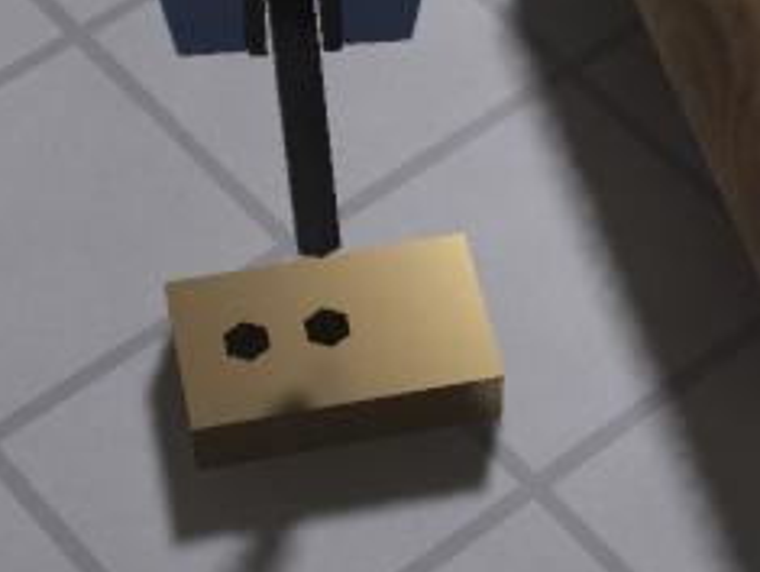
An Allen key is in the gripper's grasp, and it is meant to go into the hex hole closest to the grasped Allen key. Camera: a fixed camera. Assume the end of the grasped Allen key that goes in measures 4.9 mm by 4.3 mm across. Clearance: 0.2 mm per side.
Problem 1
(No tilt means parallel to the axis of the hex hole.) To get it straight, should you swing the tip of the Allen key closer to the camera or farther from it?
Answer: farther

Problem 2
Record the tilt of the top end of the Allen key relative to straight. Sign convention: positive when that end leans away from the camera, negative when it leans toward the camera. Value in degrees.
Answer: 18°

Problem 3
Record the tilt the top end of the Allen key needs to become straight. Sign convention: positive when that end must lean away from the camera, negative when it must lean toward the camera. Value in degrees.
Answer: -18°

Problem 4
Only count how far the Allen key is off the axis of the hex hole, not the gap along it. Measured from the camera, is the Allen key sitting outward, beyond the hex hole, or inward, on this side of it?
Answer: Outward

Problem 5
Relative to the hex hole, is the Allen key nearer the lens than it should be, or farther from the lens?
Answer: Farther

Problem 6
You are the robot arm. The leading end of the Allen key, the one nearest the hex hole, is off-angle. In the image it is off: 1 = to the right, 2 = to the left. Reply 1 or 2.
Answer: 1

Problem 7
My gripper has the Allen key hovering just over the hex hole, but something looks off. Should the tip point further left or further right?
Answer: Further left.

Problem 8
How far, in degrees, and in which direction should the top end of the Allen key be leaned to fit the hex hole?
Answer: 3° to the right
